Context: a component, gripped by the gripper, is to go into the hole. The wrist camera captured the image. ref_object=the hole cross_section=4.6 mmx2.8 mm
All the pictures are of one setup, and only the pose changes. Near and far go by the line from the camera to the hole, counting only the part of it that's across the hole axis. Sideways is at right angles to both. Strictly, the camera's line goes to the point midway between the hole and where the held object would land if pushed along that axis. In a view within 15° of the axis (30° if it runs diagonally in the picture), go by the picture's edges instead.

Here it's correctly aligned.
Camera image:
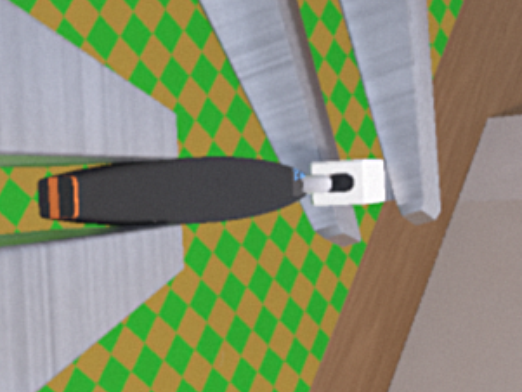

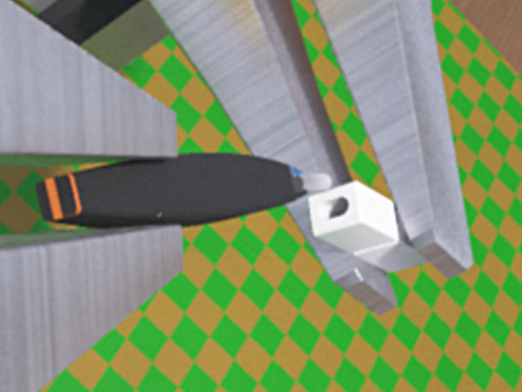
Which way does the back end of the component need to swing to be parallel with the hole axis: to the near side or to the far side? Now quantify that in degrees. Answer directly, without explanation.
Far side, 20°
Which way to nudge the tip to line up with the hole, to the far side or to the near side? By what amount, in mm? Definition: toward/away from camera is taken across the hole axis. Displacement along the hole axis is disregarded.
Far side, 2.6 mm
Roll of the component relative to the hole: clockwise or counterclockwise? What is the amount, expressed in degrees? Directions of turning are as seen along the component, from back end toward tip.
Clockwise, 1°
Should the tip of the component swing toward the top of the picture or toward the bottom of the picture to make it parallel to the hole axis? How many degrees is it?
Down, 8°
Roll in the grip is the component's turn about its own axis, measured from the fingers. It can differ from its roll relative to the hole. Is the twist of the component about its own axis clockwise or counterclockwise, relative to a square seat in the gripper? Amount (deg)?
Counterclockwise, 11°

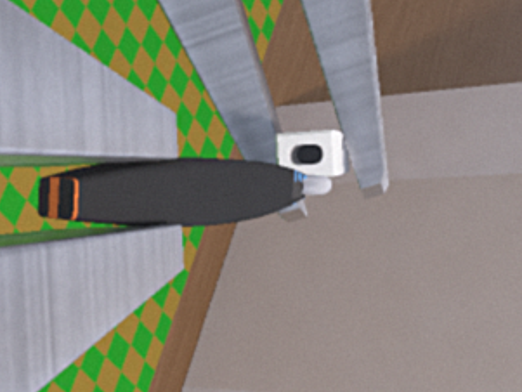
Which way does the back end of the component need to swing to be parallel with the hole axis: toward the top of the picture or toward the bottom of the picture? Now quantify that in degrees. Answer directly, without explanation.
Down, 1°
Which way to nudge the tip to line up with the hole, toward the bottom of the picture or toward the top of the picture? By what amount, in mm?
Up, 3.9 mm
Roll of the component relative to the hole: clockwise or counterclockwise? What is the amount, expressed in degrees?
Clockwise, 7°
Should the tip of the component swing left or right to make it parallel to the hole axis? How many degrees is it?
Left, 10°
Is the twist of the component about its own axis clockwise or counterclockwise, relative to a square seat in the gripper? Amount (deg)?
Clockwise, 7°

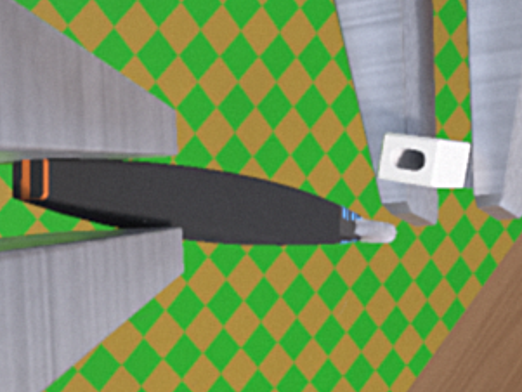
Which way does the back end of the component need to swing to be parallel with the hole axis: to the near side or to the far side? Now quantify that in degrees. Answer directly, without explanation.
Far side, 1°
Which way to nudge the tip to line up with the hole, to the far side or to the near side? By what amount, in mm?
Near side, 1.6 mm
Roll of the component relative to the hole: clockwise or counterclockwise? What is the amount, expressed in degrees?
Counterclockwise, 12°
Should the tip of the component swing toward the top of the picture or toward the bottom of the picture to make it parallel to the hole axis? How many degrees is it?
Up, 5°
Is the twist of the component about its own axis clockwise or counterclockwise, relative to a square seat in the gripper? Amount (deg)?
0°

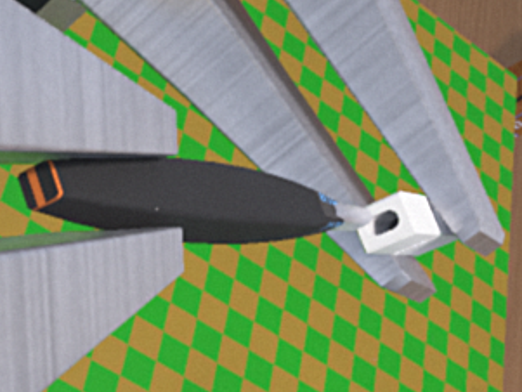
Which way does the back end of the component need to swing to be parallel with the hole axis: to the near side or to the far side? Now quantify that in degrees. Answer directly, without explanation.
0°
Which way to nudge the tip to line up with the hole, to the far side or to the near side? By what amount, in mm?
Near side, 0.1 mm
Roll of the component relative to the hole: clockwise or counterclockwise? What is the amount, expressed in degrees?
0°
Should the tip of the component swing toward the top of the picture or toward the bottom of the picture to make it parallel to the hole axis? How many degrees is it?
0°
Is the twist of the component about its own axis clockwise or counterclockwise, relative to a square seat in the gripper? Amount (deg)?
Counterclockwise, 21°

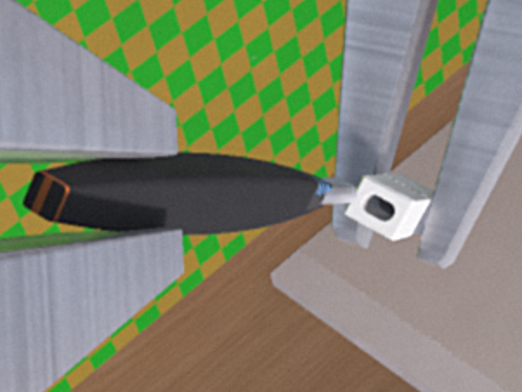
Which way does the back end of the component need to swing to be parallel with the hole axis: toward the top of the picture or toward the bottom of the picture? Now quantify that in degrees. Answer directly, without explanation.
Down, 1°
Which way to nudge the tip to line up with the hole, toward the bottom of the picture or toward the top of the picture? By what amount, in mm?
Down, 2.5 mm
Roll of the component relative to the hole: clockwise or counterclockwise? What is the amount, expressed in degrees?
Counterclockwise, 2°
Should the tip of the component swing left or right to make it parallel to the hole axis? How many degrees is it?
Left, 4°
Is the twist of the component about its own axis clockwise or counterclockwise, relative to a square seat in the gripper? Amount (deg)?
Clockwise, 29°

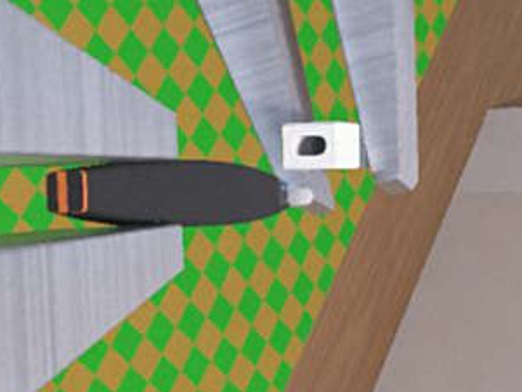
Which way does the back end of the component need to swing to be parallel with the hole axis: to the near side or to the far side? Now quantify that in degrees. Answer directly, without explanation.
Far side, 3°
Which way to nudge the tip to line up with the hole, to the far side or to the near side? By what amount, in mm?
Near side, 1.1 mm
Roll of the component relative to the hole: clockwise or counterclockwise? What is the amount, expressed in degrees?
Counterclockwise, 2°
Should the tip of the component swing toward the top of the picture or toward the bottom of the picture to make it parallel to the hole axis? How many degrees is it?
Up, 2°
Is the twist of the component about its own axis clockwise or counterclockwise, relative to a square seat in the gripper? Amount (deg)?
0°

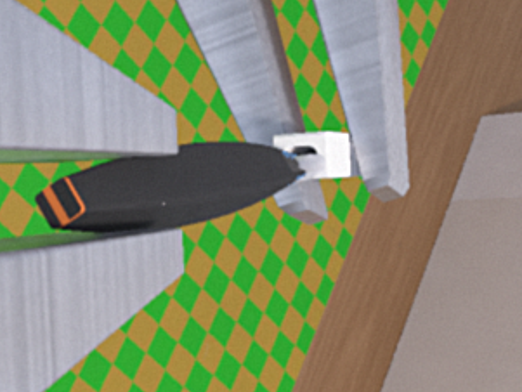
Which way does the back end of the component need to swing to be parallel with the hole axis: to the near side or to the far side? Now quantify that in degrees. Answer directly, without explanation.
0°
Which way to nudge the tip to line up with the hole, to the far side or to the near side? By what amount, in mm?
Far side, 2.8 mm
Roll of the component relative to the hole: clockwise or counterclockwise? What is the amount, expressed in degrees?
Counterclockwise, 29°
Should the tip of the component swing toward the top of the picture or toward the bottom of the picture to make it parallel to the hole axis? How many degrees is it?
Down, 2°
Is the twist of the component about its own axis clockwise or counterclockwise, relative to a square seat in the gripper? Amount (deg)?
Counterclockwise, 29°
